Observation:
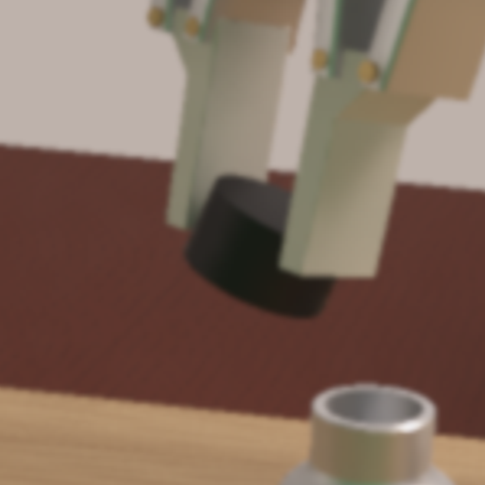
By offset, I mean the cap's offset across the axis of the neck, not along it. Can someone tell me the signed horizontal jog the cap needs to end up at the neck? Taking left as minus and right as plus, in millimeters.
+28.3 mm
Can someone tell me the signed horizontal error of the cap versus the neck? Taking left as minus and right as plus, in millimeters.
-28.3 mm
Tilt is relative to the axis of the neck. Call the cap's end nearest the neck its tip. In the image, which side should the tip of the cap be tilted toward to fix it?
Right
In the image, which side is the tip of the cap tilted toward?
Left
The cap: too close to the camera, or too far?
Too close
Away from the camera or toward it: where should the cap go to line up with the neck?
Away from it
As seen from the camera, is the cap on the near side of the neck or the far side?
near
